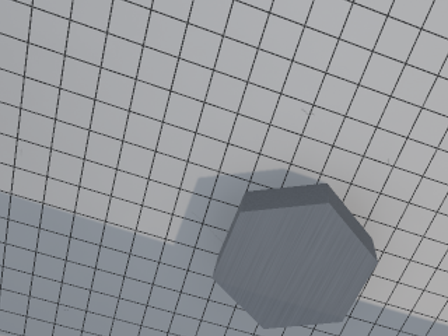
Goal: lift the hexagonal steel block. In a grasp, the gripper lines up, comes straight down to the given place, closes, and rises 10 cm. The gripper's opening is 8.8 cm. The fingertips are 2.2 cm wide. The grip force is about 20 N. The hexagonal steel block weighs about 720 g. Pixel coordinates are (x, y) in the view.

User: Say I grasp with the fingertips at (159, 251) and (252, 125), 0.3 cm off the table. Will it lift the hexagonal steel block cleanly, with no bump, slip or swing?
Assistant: No
